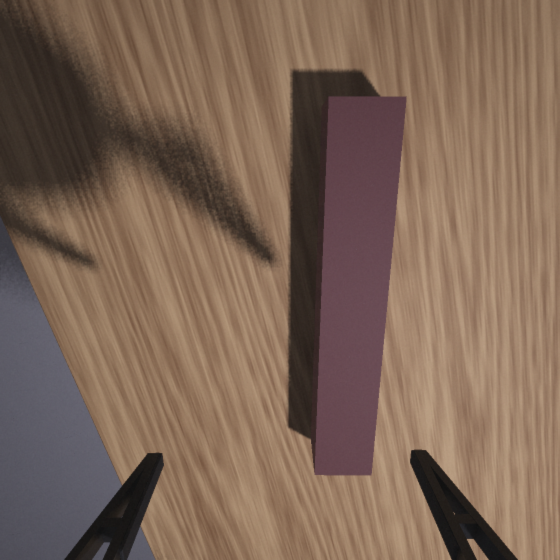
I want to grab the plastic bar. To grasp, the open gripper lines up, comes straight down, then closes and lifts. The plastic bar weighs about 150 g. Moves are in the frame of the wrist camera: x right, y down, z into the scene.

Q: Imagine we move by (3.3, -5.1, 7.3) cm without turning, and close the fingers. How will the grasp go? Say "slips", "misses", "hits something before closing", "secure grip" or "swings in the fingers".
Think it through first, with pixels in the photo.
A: Open fingertips: (269, 294) and (424, 291)
Their height above the table: 0.8 cm
Way in: clear.
The fingers overlap it by 2.0 cm from their tips.
Width at the pads: 3.1 cm
Once gripped, the pads press on it head-on.
Weight: about 150 g
Center of mass: (348, 304), 0.5 cm horizontally from the middle of where it's gripped
The pads can hold that.
Answer: secure grip
